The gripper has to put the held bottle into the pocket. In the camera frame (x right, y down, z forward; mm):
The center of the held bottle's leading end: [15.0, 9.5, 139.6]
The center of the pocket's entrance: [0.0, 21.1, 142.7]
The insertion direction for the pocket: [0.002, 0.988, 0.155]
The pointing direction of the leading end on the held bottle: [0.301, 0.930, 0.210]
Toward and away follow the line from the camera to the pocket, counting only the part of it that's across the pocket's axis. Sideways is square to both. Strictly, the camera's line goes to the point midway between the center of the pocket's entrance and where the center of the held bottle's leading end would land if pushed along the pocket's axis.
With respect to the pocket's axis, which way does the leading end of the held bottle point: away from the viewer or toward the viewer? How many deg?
Away, 4.7°

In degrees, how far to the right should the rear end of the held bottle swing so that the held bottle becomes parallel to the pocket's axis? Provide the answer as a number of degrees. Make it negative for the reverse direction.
17.2

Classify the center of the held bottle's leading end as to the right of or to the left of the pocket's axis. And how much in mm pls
Right, 15.1 mm

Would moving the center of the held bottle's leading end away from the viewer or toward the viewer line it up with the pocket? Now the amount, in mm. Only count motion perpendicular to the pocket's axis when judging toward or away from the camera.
Away, 0.4 mm
